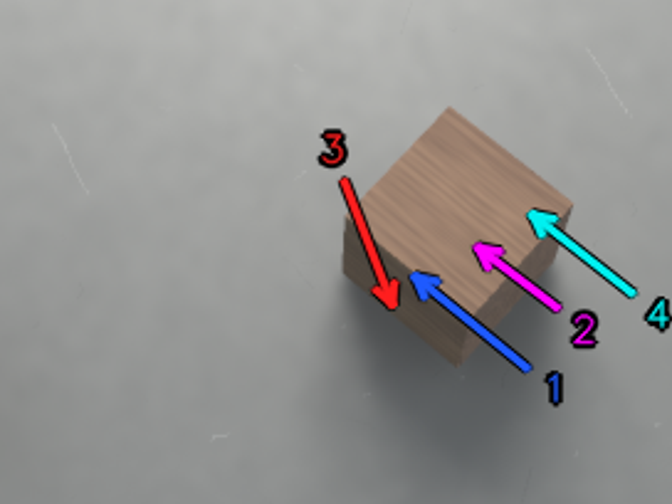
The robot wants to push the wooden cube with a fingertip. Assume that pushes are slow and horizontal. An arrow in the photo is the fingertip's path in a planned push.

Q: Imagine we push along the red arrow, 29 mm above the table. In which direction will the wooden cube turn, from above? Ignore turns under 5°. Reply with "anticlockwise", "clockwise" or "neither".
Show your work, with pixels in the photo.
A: The push goes from [344, 181] to [392, 304].
In the photo, it goes mostly down.
The center of mass is at [453, 239].
The push's line passes left of the center of mass.
Pushing down, left of the center of mass, turns it counterclockwise.
Answer: anticlockwise
